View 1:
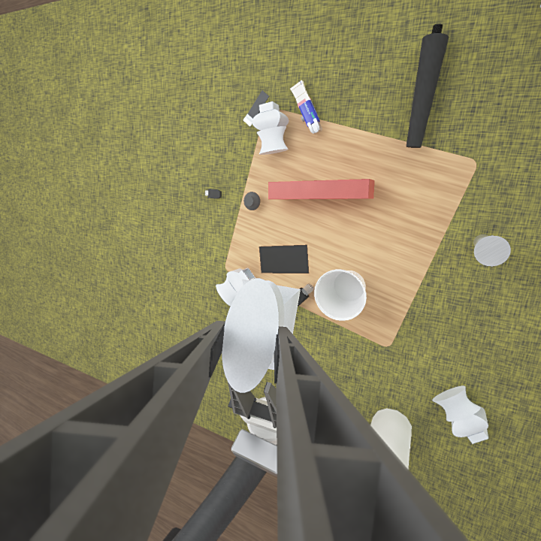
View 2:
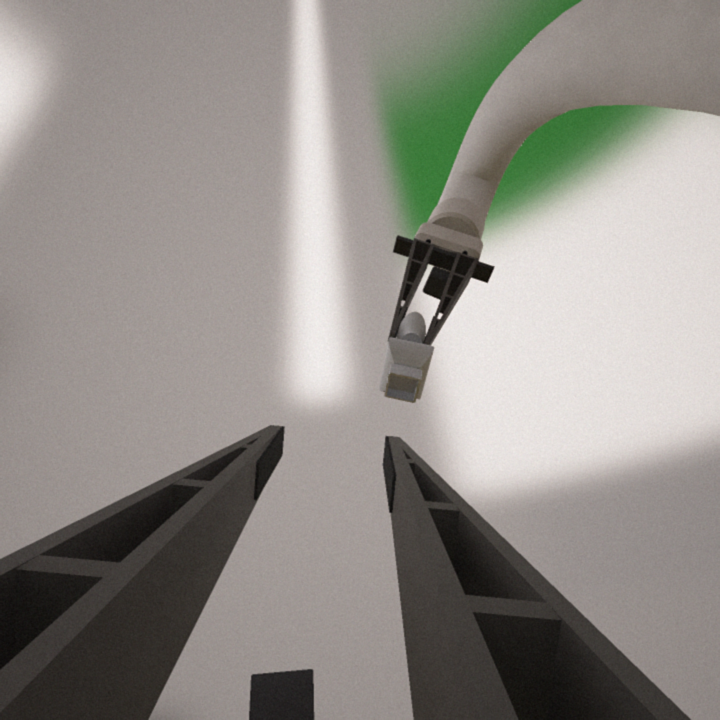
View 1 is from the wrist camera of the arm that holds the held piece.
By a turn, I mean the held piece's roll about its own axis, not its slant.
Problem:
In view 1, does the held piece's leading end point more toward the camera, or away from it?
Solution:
away

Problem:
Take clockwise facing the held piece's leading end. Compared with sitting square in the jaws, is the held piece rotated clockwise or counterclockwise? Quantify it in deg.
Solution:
counterclockwise, 4.8 deg

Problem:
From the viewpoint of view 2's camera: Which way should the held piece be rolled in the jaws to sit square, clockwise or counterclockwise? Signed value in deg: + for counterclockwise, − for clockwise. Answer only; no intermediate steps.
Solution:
-4.8
